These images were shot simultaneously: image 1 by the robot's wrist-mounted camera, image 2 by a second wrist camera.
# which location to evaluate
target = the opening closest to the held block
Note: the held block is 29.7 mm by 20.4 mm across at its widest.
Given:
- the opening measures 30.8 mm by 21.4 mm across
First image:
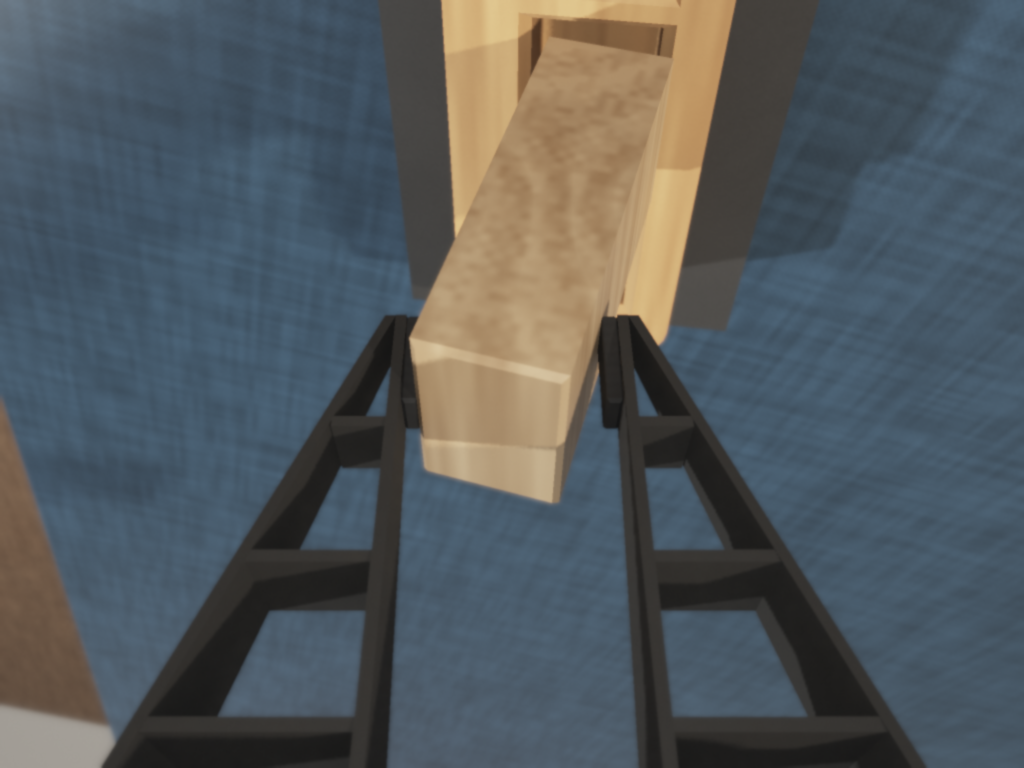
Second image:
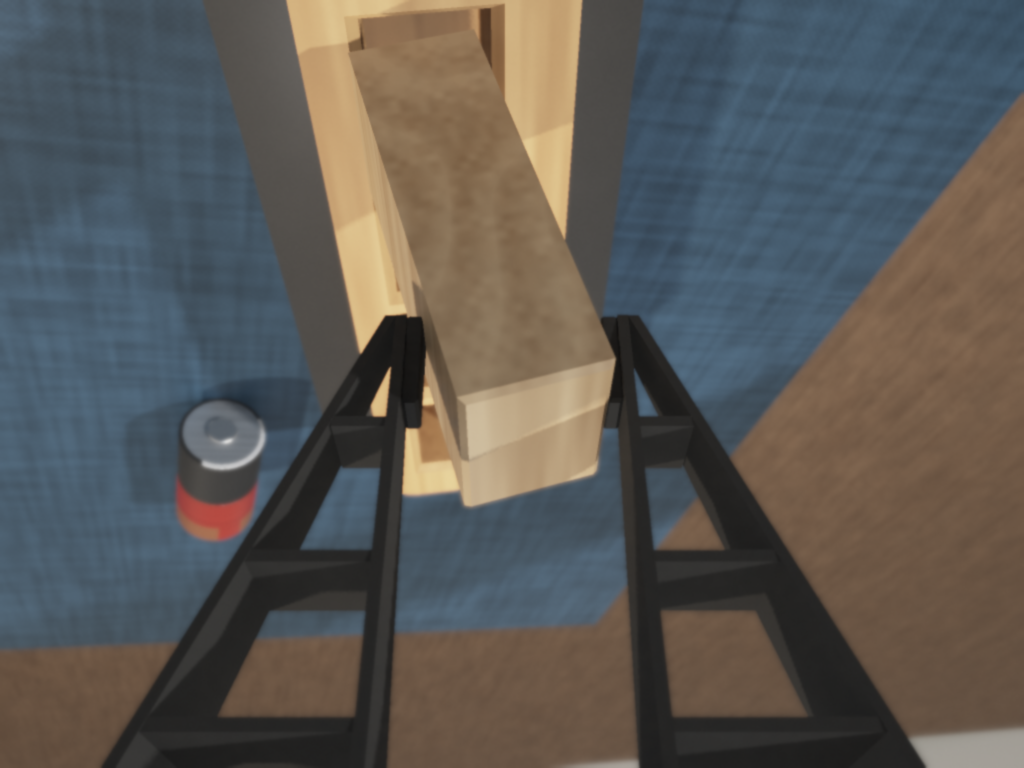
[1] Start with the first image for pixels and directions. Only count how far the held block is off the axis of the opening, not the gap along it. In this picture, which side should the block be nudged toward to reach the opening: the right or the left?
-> It should be nudged toward the left.

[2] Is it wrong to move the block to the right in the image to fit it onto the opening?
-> Yes

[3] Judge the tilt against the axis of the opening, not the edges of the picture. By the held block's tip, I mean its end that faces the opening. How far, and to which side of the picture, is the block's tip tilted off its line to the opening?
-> 9° to the right
